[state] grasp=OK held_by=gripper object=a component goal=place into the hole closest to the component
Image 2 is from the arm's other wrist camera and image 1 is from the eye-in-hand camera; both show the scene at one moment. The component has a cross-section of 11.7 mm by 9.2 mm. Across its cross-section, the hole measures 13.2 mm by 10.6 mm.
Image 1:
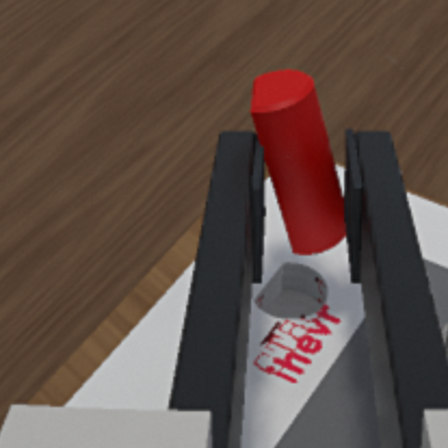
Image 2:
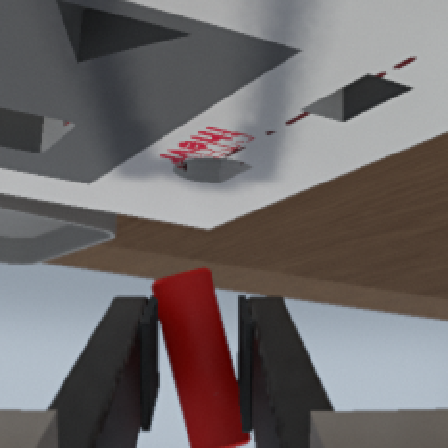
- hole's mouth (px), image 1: (289, 290)
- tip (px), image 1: (315, 234)
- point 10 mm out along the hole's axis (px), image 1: (291, 249)
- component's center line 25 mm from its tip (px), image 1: (275, 96)
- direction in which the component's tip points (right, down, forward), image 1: [0.24, 0.86, 0.45]
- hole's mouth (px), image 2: (214, 171)
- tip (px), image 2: (187, 272)
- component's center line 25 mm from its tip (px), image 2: (226, 434)
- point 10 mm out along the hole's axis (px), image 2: (211, 232)
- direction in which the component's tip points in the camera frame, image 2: [-0.24, -0.97, 0.07]
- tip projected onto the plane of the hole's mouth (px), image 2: (192, 162)
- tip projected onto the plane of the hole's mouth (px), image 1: (309, 307)
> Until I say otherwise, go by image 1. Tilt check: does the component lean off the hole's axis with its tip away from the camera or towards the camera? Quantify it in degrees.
towards, 8.8 degrees
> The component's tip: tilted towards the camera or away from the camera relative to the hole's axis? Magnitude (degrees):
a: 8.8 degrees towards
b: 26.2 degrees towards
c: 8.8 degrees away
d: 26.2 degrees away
a
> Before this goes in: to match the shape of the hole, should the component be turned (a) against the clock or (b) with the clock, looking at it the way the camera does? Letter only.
b
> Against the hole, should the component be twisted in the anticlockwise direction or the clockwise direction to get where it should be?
clockwise
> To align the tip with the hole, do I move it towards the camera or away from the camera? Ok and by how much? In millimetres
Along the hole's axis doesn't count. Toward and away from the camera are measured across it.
away, 3.7 mm
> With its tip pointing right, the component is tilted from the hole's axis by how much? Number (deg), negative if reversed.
+16.2
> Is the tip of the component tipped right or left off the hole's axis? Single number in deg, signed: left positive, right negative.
-16.2
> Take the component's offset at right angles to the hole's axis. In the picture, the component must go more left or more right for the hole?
More left
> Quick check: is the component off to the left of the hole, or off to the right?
It's off to the right.
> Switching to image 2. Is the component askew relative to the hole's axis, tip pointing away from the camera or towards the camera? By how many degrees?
towards, 9.4 degrees
